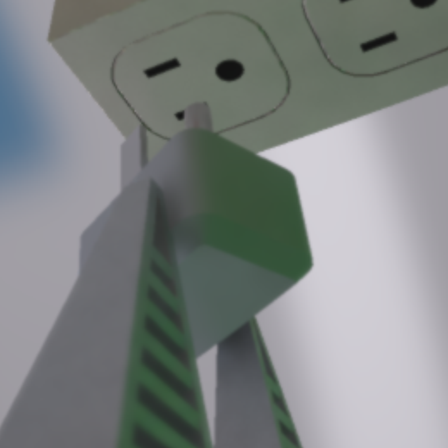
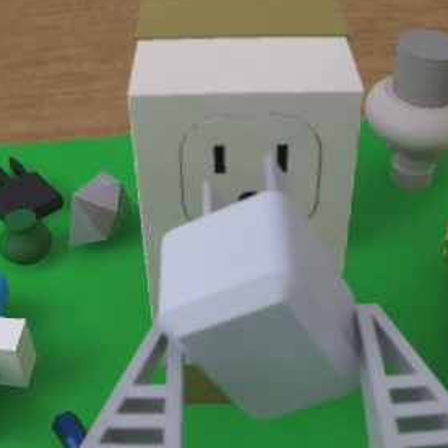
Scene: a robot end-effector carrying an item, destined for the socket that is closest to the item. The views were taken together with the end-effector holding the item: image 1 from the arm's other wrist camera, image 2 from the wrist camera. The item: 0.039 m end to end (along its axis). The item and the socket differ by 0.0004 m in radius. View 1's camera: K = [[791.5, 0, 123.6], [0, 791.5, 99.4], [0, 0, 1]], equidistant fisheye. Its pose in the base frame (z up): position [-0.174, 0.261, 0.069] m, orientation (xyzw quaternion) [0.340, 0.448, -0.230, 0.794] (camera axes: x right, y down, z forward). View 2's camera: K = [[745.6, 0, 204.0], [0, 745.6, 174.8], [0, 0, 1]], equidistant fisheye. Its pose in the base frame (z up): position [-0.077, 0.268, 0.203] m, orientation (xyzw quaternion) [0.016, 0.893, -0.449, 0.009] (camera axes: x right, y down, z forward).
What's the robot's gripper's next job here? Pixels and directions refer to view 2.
Swing the item's rear end 3.9° toward the viewer, pivoting on its tip. Twist it 27.6° clockwise, as seen from its rear end. Move the item 1 mm to the left and 5 mm away from the viewer. Then guide it straight in.
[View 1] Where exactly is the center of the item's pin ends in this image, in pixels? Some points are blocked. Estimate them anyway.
(178, 131)
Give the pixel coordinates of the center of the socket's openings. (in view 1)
(201, 81)
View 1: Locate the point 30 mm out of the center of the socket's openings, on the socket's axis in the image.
(205, 203)
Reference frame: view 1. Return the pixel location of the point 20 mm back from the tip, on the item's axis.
(185, 214)
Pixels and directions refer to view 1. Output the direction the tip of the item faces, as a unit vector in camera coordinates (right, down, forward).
[-0.01, -0.65, 0.76]
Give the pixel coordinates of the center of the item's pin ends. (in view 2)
(256, 196)
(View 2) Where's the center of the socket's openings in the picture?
(250, 179)
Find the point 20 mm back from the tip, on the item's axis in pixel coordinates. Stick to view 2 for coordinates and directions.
(263, 275)
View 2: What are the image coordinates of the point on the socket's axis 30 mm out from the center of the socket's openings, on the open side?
(257, 282)
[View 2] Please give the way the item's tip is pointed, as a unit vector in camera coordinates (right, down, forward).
[-0.01, -0.65, 0.76]
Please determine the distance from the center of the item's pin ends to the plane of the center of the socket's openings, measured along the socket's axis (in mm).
12 mm
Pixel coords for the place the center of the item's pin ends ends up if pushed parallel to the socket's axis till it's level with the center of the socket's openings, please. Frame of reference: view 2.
(253, 160)
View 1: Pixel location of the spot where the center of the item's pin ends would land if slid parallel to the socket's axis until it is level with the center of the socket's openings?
(178, 87)
